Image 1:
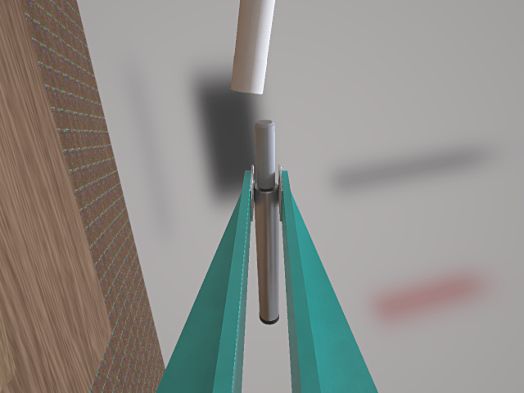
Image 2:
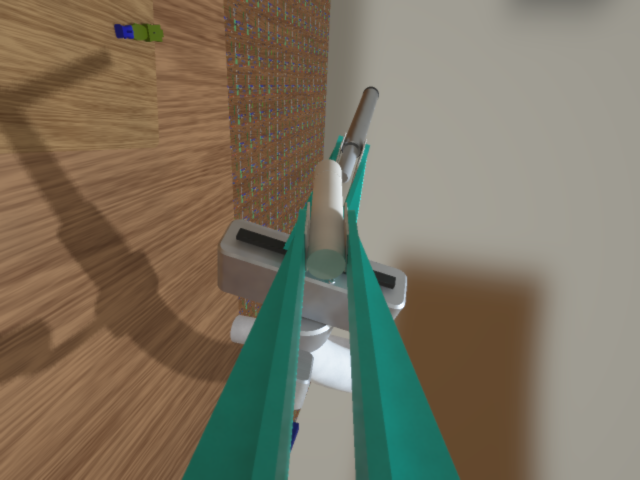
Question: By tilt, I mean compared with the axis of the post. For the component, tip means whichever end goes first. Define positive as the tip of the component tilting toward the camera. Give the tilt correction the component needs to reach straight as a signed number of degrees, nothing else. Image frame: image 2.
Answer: 9.5
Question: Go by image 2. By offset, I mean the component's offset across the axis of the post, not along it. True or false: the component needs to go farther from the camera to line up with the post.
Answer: True
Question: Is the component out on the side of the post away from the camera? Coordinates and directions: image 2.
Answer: No
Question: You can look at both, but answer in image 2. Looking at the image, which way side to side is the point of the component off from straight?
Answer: Left
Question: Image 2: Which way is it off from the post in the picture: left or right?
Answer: Left
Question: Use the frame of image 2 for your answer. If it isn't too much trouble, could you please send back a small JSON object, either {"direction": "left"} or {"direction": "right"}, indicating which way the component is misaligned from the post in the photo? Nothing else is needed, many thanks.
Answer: {"direction": "left"}
